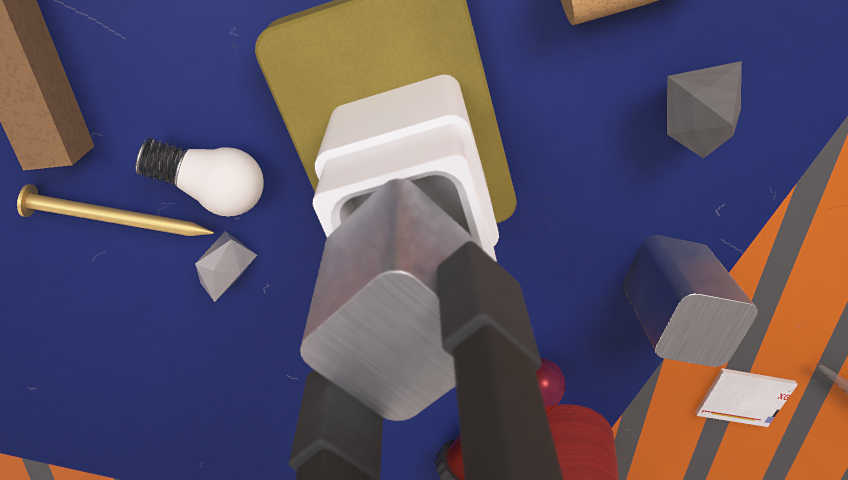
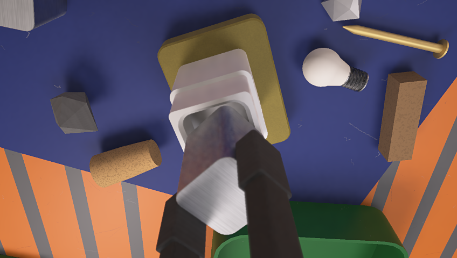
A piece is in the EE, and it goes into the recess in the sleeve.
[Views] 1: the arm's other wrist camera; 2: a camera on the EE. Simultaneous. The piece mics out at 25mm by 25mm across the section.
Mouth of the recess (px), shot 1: (409, 241)
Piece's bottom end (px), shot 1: (399, 245)
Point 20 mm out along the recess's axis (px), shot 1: (409, 295)
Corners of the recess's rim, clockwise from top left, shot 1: (331, 206), (451, 172), (482, 274), (372, 303)
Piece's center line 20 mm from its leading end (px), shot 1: (398, 300)
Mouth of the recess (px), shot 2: (220, 137)
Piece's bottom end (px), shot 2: (225, 140)
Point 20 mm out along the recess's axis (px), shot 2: (220, 166)
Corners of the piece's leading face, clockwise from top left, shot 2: (181, 140), (225, 100), (269, 140), (225, 175)
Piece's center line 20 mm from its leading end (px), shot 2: (226, 170)
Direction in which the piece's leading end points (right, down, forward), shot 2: [-0.02, -0.50, 0.87]
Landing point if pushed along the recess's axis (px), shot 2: (225, 138)
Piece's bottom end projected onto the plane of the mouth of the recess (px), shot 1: (399, 240)
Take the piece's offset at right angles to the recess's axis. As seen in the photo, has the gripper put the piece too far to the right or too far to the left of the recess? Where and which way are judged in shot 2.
It has put it too far to the right.
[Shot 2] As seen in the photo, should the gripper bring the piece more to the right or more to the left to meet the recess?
It should bring it more to the left.
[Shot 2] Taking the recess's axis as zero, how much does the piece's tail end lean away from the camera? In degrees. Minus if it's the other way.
1
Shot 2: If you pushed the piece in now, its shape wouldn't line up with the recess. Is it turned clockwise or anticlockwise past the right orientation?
It's turned anticlockwise past it.
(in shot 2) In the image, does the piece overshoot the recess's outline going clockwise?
No.
